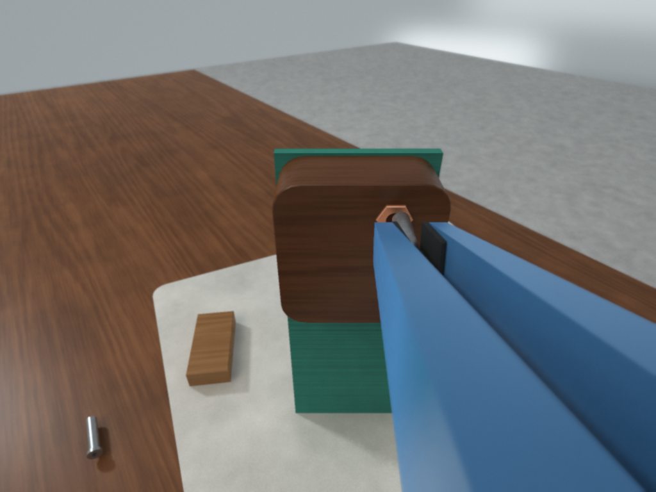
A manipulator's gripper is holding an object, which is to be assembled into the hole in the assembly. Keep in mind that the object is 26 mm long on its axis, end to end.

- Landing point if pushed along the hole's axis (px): (399, 213)
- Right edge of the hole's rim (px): (403, 218)
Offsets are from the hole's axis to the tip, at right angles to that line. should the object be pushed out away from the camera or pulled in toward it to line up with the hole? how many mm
pushed out away from the camera, 2.6 mm
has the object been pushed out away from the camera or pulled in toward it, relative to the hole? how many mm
pulled in toward the camera, 2.6 mm
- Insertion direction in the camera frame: [0.00, -0.58, 0.81]
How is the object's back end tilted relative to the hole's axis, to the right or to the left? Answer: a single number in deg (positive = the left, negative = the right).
0.0
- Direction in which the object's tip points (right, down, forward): [0.00, -0.58, 0.81]
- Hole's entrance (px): (394, 220)
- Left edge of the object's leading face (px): (392, 221)
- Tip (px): (400, 219)
